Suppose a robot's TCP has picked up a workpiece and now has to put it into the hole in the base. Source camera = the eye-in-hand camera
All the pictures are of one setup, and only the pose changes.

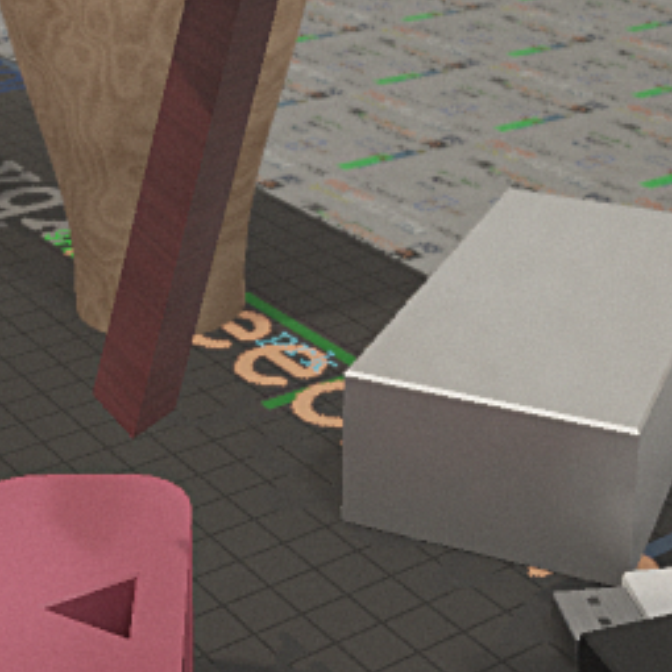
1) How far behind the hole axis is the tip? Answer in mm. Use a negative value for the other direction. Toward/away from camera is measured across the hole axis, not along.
4

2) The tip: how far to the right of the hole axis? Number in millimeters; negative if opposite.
4

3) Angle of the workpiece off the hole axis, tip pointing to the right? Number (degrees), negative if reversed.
-14

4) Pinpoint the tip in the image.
[132, 418]

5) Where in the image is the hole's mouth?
[102, 605]

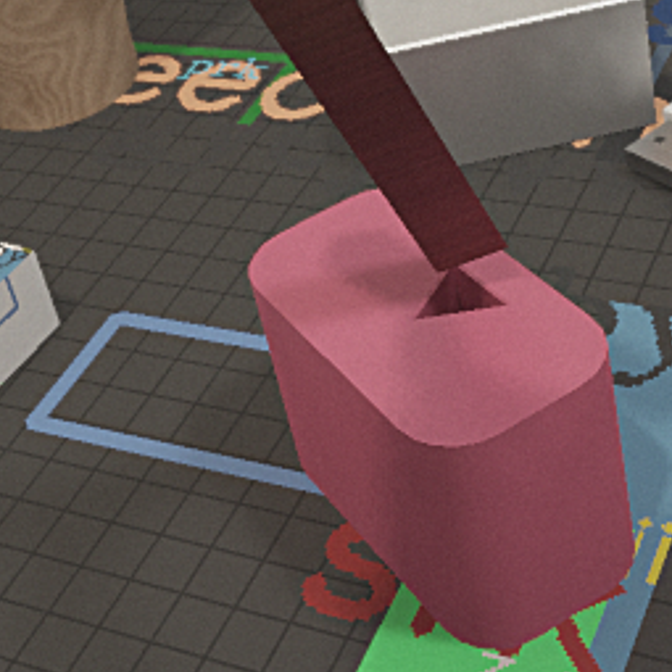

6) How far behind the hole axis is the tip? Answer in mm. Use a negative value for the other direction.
2

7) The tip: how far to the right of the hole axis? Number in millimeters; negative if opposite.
3

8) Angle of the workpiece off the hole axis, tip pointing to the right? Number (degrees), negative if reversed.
14

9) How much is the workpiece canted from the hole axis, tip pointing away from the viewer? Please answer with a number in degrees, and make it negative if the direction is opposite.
17

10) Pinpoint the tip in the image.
[470, 246]

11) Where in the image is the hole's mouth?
[457, 293]

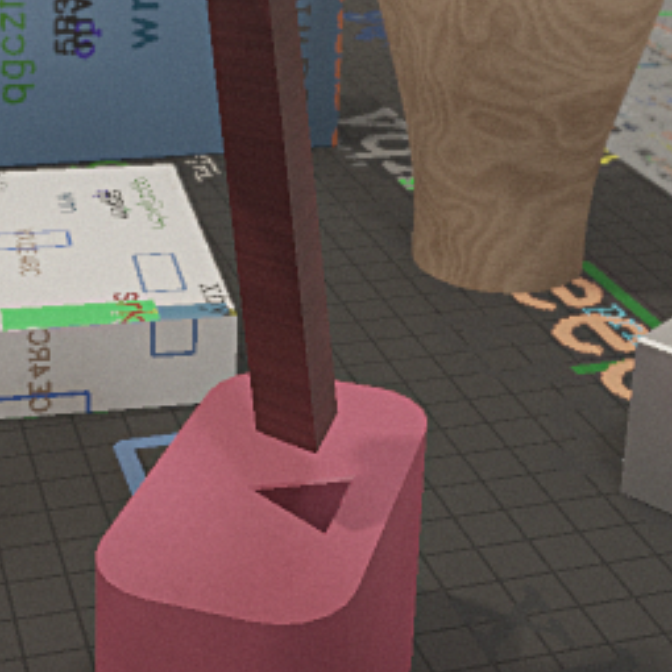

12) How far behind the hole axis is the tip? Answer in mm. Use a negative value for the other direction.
-3

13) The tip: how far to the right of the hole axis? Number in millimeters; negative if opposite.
-1

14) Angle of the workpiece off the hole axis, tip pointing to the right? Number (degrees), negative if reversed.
8

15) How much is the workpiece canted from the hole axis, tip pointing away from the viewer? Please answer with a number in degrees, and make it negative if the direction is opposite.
-3

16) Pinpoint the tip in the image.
[304, 437]

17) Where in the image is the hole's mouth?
[309, 498]

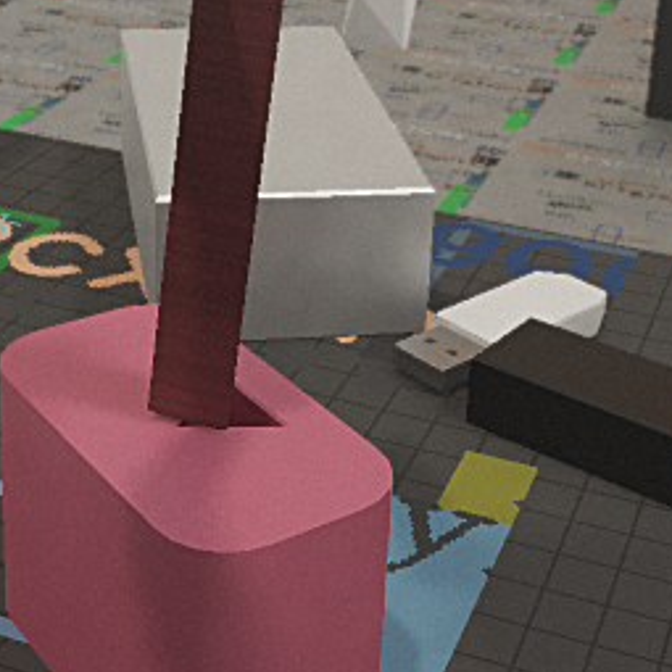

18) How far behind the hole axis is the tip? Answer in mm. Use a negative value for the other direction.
-2

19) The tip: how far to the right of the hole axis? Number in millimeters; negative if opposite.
-5

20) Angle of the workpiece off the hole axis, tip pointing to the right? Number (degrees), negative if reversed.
-5

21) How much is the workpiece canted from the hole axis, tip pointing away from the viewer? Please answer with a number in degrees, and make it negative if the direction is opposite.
1

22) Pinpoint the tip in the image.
[194, 412]

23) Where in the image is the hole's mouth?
[231, 409]

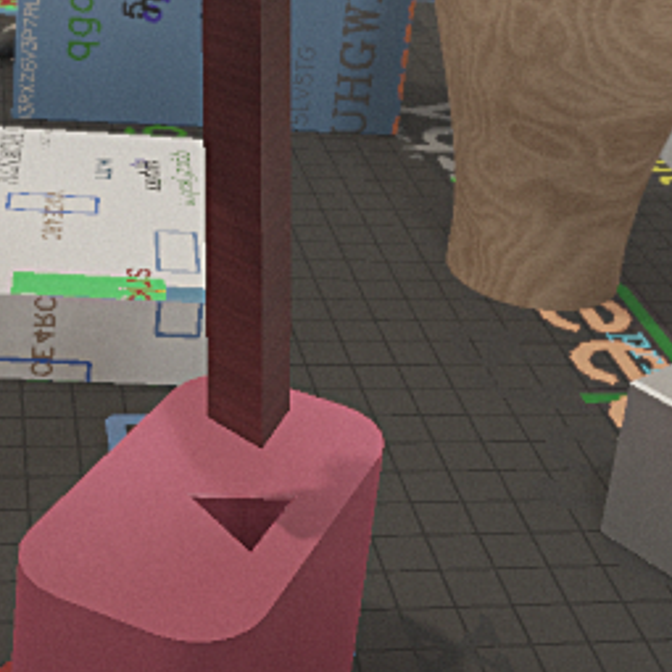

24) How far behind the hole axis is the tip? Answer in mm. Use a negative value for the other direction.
0

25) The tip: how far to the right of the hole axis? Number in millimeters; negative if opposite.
0

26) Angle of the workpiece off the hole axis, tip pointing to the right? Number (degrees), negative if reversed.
6

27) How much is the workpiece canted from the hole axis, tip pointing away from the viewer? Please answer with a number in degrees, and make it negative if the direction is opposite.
-2

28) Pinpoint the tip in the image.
[253, 429]

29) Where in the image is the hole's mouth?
[244, 512]

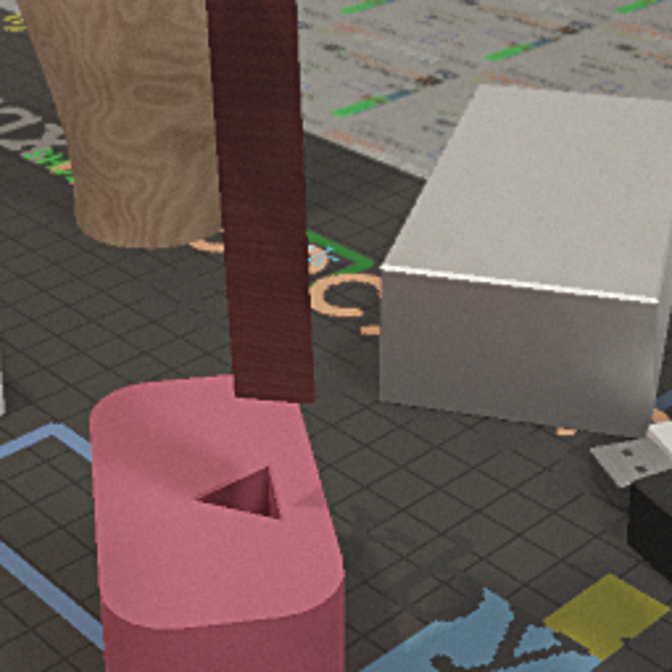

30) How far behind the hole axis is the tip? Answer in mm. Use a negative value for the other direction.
-7

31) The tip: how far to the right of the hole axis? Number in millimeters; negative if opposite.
5

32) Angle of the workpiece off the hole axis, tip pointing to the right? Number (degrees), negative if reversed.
2

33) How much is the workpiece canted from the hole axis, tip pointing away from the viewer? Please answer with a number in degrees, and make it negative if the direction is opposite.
5

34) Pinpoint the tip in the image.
[279, 390]

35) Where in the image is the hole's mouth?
[247, 492]
